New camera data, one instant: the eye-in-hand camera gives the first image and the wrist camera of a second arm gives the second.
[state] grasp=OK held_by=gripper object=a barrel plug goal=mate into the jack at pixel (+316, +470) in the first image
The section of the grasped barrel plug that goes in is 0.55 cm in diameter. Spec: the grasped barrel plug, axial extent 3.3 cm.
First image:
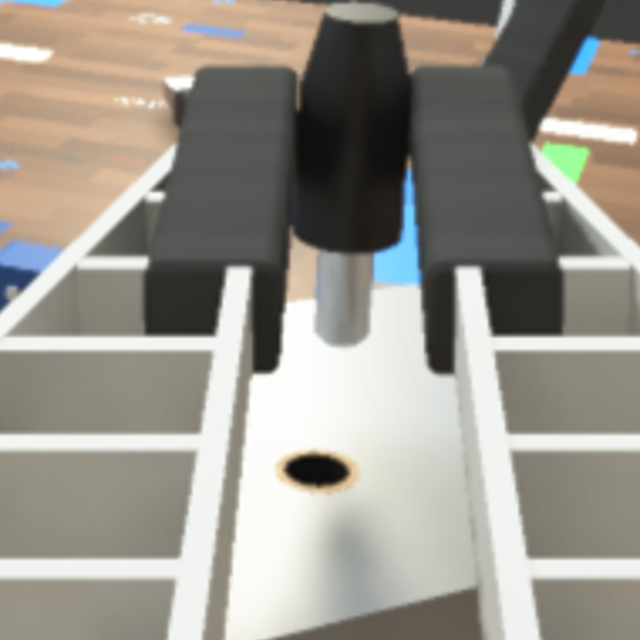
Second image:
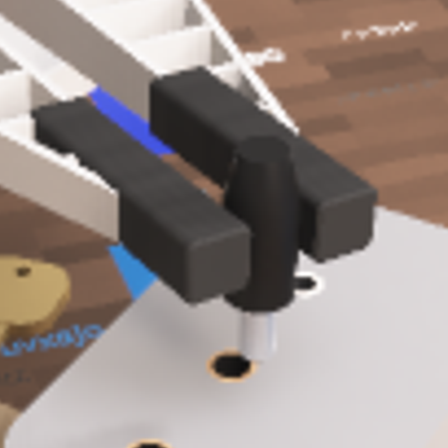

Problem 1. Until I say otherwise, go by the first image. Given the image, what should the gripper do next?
Shift the barrel plug 2 mm to the left and 9 mm nearer to the camera. Then guide it straight in.
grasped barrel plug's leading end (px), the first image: (340, 339)
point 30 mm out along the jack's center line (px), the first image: (335, 163)
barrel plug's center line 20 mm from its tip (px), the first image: (353, 143)
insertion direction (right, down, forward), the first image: [-0.06, 0.98, 0.17]
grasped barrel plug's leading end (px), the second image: (256, 354)
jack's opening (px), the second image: (231, 365)
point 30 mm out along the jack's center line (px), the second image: (234, 192)
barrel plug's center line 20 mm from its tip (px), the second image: (260, 235)
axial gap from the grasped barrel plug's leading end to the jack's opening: 9 mm
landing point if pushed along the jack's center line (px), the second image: (255, 401)
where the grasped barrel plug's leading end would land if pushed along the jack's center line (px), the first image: (335, 423)
